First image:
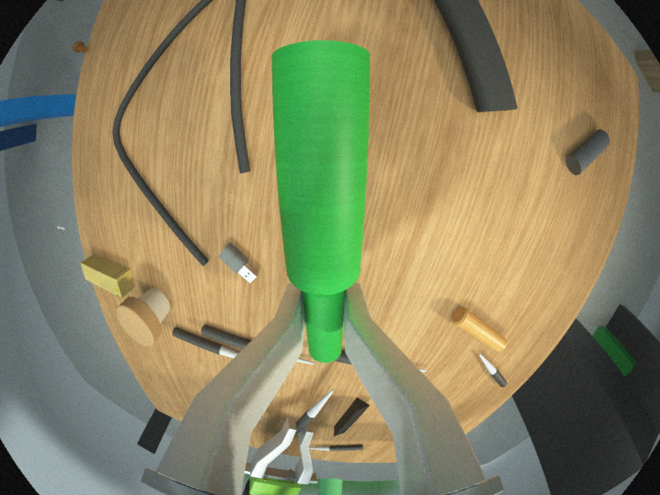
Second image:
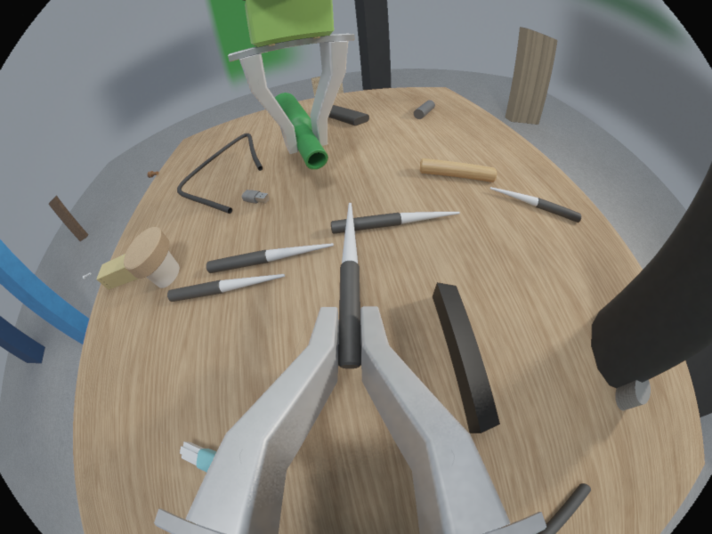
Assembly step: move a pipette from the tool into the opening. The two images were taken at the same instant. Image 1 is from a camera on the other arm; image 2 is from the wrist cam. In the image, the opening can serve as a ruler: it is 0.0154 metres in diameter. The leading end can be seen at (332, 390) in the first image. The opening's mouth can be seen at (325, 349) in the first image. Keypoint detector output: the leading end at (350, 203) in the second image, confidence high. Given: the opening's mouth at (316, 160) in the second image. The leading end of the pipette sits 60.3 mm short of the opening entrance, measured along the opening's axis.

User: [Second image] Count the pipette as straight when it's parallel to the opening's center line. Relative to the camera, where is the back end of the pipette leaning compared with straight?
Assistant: Toward the camera
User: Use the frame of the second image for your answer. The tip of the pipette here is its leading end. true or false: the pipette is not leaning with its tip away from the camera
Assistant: false
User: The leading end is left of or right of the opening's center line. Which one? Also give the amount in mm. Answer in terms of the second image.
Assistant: 4.9 mm right
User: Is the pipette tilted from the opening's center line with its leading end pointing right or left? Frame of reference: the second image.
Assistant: Right
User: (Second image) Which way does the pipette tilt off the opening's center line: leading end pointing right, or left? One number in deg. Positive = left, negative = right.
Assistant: -19.5
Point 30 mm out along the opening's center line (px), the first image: (325, 372)
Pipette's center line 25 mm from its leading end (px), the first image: (321, 402)
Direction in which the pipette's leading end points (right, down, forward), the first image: [0.38, -0.83, -0.41]
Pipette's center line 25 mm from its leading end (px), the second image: (349, 229)
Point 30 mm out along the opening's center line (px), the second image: (328, 180)
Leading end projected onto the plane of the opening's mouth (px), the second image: (322, 158)
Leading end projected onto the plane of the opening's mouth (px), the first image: (333, 349)
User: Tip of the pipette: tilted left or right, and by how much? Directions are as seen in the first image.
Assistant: Right by 22.5°
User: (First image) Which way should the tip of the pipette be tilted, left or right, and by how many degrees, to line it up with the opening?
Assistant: Left, 22.5 degrees
